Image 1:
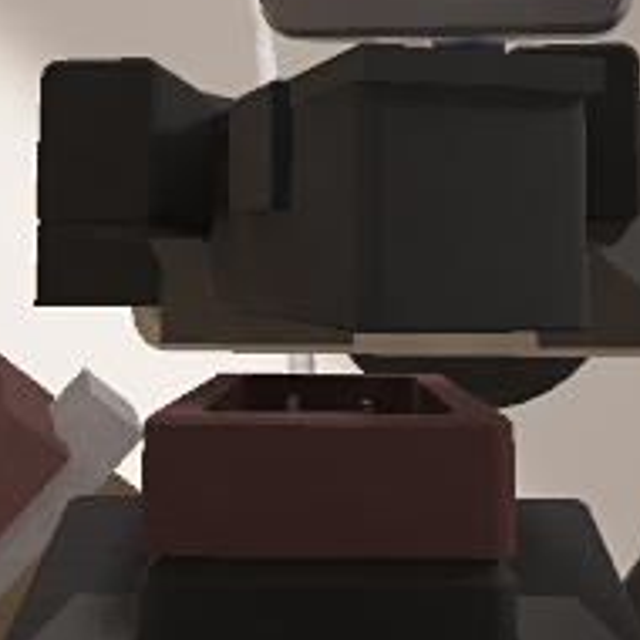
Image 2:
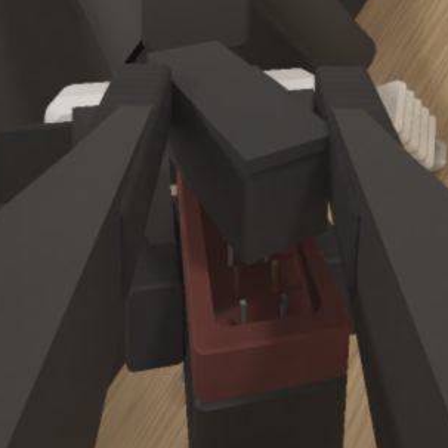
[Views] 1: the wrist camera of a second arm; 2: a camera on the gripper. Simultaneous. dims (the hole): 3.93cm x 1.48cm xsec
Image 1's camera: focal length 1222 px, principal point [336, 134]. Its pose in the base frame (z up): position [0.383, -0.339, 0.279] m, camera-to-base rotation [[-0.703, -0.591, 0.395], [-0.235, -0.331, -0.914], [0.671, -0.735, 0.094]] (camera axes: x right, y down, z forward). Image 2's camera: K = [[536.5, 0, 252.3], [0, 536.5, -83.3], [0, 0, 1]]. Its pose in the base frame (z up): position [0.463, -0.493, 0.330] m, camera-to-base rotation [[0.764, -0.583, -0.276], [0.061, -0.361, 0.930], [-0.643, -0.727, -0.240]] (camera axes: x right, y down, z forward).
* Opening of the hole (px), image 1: [329, 389]
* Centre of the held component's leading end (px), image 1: [365, 317]
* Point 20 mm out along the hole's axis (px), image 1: [331, 119]
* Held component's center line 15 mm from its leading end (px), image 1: [366, 107]
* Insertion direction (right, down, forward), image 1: [-0.01, 0.99, -0.14]
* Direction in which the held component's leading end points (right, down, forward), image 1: [-0.01, 0.99, -0.10]
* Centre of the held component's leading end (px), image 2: [227, 174]
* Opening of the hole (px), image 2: [245, 214]
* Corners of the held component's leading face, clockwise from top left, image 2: [150, 131], [217, 114], [331, 231], [244, 268]
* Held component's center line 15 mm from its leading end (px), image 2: [228, 91]
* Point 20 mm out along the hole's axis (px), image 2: [247, 104]
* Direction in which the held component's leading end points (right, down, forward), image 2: [-0.01, 0.99, 0.13]
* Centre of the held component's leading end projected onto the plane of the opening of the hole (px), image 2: [227, 202]
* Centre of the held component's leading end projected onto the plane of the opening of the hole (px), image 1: [364, 393]
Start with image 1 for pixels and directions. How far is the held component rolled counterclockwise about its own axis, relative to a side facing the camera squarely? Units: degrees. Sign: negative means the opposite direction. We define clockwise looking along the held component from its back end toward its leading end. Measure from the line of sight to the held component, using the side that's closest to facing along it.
20
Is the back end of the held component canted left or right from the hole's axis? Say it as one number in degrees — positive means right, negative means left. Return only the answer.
0
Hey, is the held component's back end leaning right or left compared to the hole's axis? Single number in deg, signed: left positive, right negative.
0
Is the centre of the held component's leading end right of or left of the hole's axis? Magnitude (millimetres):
Right, 2.6 mm
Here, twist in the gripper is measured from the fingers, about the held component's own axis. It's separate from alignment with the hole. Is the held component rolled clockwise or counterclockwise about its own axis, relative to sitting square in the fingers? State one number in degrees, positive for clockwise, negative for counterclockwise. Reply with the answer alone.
-28
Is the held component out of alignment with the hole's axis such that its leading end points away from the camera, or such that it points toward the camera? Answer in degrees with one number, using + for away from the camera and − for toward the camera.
2
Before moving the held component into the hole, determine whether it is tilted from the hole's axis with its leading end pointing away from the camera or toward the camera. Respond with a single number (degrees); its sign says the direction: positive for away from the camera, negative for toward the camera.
2
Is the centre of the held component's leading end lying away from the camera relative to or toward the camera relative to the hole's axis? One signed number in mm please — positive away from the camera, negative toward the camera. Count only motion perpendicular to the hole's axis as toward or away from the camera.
-3.4
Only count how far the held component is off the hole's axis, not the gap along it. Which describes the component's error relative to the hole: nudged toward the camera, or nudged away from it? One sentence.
It's nudged toward the camera.
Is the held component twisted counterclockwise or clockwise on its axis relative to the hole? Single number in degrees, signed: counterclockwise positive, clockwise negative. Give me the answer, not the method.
18
